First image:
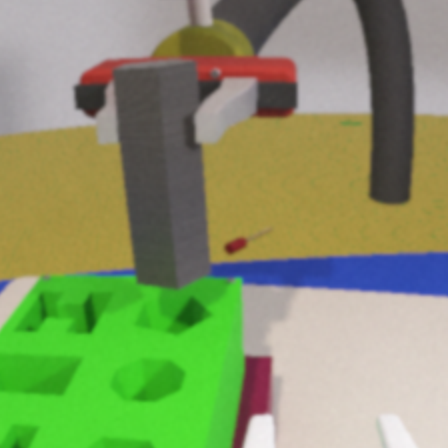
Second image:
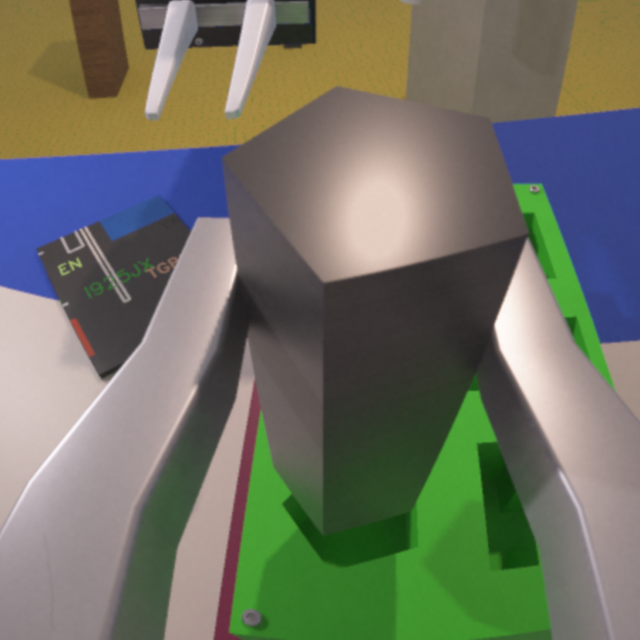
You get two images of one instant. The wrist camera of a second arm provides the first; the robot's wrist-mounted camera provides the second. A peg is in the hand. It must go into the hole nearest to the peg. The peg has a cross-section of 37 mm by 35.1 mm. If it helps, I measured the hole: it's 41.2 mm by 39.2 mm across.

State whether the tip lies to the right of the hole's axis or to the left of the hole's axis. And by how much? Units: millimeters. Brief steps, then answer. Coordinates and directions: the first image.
Tip at [172, 274], hole at [172, 313]
Gap along the axis ≈ 24.3 mm
Pushed straight in, it lands at [175, 316]
Its miss has a component of 3.2 px to the right
Scale that way ≈ 1.94 px/mm
Offset = 3.2 / 1.94 = 1.6 mm
Final answer: Right, 1.6 mm
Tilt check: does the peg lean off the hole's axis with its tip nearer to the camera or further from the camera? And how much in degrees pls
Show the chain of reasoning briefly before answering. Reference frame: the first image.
If it were straight, the peg would be seen about 64° from end-on
It's seen about 67° from end-on
Its upper end leans 67 - 64 = 3° further from the camera, so its tip points nearer to the camera
Final answer: Nearer, 3°
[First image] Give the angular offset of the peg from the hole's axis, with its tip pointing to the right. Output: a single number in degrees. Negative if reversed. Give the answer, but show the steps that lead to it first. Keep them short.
Tip at [172, 274]
50 mm back along its center line: [162, 176]
If it were straight, that would be at [165, 177]
The difference has a component of 2.5 px to the left
At about 2.17 px/mm, that's 2.5 / 2.17 = 1.2 mm
Its upper end leans asin(1.2 / 50) = 1° that way, so its tip points to the right
Final answer: +1
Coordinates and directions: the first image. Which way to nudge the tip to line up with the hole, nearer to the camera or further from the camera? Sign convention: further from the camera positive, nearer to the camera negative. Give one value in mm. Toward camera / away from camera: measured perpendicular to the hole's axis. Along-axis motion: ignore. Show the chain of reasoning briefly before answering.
The first image: tip at [172, 274], hole at [172, 313]
The second image: tip at [348, 471], hole at [356, 508]
Let g be the gap along the axis, d the offset away from the first image's camera, and s the offset to the right in the first image
s ≈ 1.7 mm
In the first image it looks 19.6 mm out along the axis: 0.87 g + 0.49 d = 19.6
In the second image it looks 10.1 mm out along the axis: 0.31 g - 0.92 d - 0.24 s = 10.1
Solving: g = 24.3 mm, d = -3.2 mm
Final answer: +3.2
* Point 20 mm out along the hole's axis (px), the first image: [169, 279]
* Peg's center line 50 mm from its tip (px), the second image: [358, 383]
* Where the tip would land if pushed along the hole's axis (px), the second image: [348, 500]
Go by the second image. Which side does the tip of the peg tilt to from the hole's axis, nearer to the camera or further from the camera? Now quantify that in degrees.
Further, 2°
